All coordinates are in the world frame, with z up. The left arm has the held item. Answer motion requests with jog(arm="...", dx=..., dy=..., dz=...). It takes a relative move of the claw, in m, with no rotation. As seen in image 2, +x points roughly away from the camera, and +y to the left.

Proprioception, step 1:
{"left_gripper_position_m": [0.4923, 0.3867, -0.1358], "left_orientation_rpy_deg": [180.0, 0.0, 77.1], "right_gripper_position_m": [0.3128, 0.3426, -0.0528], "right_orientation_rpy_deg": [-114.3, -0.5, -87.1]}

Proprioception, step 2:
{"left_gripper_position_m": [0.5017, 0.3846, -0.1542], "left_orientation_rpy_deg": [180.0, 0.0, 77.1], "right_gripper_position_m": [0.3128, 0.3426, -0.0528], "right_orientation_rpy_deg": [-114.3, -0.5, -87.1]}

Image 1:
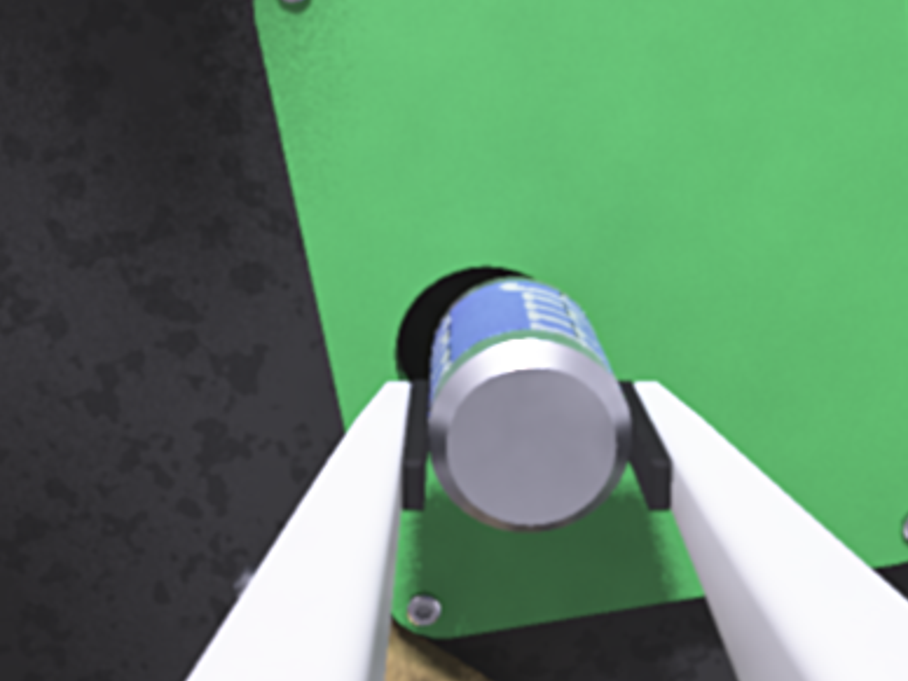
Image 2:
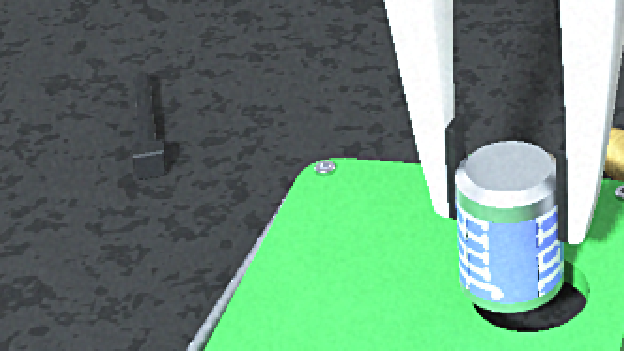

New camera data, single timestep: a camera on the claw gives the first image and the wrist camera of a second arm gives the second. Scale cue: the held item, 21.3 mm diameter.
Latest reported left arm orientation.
[180.0, 0.0, 77.1]

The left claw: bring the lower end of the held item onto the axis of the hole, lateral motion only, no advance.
jog(arm="left", dx=0.0001, dy=-0.0037, dz=0.0000)

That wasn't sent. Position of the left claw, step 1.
[0.4923, 0.3867, -0.1358]

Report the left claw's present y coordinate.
0.3846
